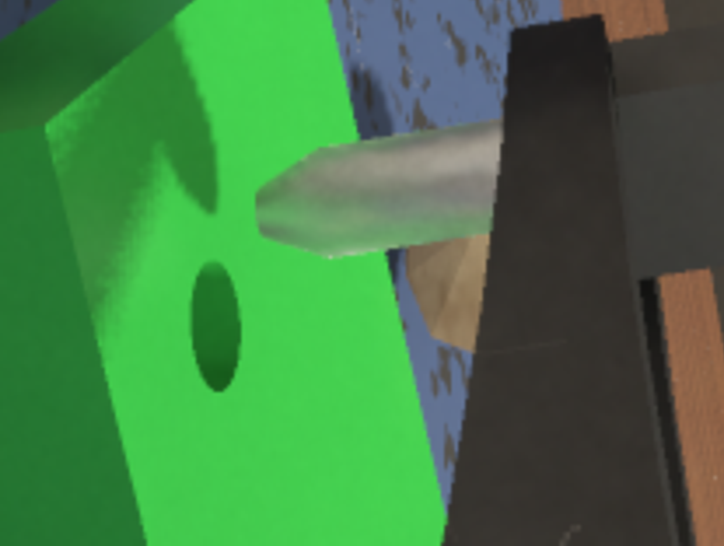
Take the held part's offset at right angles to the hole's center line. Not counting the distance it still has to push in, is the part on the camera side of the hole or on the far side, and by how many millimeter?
On the far side, 2.8 mm.
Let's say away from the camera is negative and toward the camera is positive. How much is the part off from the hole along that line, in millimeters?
-2.8 mm
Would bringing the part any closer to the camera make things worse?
No
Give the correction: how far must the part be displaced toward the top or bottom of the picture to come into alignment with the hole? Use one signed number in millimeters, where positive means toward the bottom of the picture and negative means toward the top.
+8.6 mm
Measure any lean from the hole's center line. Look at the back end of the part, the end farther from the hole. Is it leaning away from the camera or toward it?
Away
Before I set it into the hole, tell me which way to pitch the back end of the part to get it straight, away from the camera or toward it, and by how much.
Toward the camera by 5°
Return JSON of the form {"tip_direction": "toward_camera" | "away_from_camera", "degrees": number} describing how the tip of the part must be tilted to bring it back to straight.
{"tip_direction": "away_from_camera", "degrees": 5}
